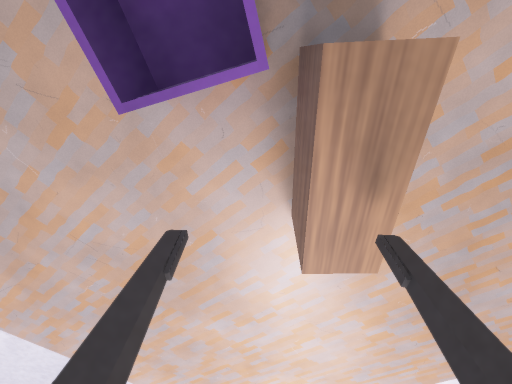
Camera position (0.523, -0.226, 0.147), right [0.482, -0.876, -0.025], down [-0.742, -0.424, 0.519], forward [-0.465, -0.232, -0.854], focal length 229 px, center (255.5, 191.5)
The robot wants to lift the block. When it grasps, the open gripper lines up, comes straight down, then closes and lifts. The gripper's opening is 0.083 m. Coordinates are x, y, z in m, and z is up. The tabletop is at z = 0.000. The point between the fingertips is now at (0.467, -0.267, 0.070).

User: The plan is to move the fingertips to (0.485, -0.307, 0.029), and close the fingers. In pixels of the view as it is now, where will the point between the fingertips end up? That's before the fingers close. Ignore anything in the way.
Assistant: (349, 195)

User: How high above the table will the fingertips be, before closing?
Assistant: 0.029 m

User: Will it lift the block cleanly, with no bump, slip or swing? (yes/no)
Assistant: yes
